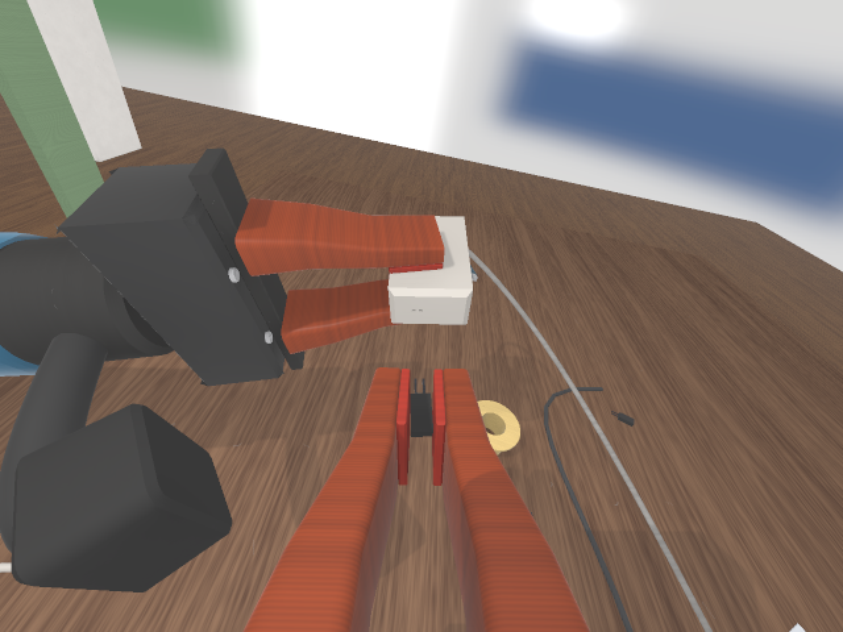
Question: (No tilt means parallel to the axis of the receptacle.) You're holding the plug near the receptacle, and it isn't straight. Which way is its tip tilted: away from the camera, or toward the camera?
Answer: away

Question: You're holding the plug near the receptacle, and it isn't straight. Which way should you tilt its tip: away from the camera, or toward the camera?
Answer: toward

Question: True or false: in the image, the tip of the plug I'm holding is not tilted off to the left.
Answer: False

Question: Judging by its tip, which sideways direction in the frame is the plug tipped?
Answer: Left

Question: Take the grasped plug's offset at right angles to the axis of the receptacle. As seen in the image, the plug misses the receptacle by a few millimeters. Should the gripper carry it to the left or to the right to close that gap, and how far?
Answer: To the left, 1 mm

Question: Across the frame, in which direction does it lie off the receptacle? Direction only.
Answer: right
